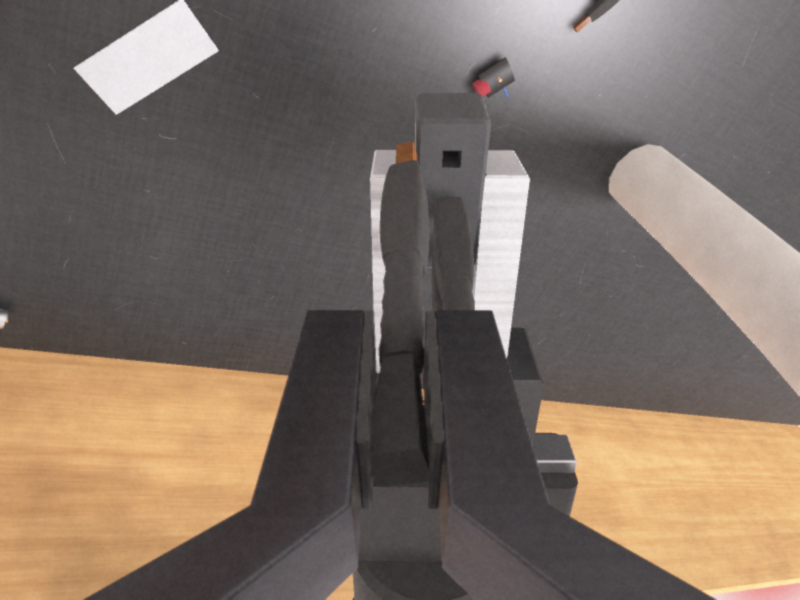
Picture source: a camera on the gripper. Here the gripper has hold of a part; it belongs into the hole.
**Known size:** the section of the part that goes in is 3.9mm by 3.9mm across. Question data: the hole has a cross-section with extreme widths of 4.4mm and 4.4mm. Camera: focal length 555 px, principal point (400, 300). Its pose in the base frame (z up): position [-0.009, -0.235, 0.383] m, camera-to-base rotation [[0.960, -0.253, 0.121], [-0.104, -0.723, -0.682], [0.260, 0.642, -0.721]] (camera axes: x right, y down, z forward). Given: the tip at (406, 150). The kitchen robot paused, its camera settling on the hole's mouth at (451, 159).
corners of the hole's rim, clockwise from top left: (442, 150), (461, 150), (460, 167), (441, 167)
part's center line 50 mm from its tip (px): (403, 290)
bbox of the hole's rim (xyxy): [441, 150, 461, 167]
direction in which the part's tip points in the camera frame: [0.02, -0.65, 0.76]
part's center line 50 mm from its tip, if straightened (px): (406, 289)
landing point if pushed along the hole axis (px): (406, 149)
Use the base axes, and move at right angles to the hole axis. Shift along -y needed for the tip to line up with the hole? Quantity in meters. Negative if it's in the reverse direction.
0.0034
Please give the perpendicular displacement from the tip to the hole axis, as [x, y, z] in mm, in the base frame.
[9.7, -3.4, 2.8]
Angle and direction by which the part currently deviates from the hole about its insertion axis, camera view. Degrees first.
14.5° counterclockwise
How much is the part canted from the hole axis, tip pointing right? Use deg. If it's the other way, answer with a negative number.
0.6
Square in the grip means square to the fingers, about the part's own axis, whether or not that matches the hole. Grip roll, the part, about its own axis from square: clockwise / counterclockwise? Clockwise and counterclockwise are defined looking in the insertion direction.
counterclockwise
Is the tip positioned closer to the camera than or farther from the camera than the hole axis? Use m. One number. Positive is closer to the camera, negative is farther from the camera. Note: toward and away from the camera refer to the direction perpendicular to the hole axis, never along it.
0.0033
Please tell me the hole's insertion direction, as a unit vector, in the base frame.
[0.27, -0.05, -0.96]
